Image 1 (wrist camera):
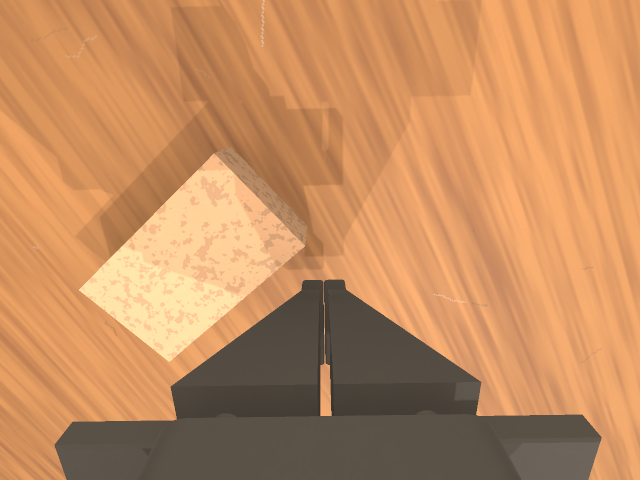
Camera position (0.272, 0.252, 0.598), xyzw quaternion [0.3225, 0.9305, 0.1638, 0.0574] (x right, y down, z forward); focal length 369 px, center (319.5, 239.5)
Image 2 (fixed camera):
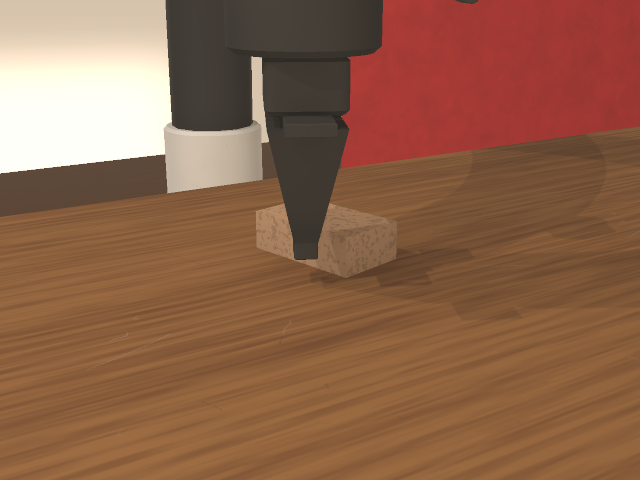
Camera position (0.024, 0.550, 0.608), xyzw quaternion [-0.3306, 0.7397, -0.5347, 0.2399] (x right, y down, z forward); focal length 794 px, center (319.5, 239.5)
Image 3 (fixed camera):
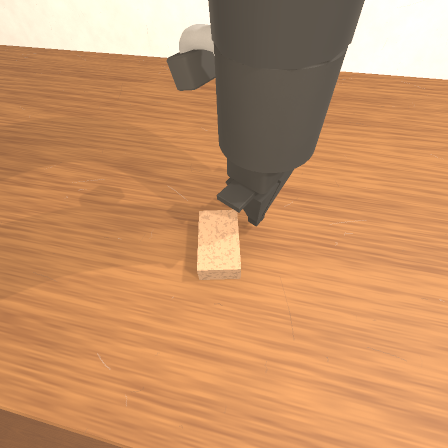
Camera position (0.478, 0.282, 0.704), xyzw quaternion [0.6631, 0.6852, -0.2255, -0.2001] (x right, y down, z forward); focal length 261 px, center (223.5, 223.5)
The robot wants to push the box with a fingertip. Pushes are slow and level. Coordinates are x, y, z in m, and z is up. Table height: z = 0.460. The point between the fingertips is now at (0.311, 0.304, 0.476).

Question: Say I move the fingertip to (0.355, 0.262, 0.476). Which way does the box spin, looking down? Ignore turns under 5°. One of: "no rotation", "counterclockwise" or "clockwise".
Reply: clockwise

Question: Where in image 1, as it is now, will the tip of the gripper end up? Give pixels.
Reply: (159, 278)

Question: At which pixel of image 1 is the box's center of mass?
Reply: (199, 256)
